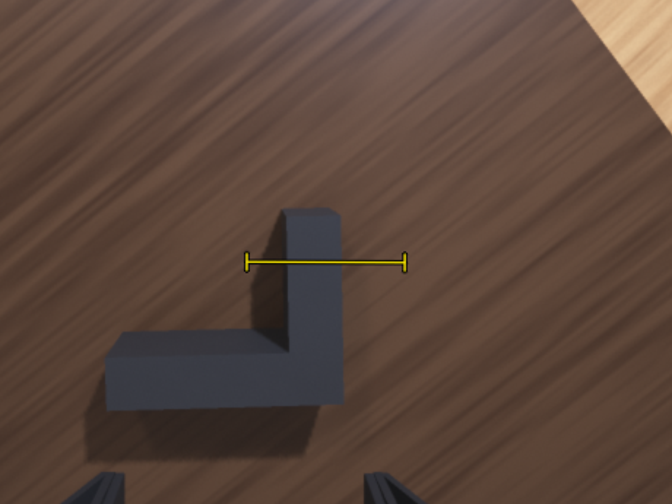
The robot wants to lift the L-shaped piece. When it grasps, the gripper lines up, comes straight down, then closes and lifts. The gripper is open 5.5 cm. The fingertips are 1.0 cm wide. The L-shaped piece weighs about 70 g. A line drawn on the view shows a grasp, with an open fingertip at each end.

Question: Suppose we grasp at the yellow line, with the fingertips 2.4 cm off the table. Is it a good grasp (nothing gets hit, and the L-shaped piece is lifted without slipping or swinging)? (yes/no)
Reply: yes
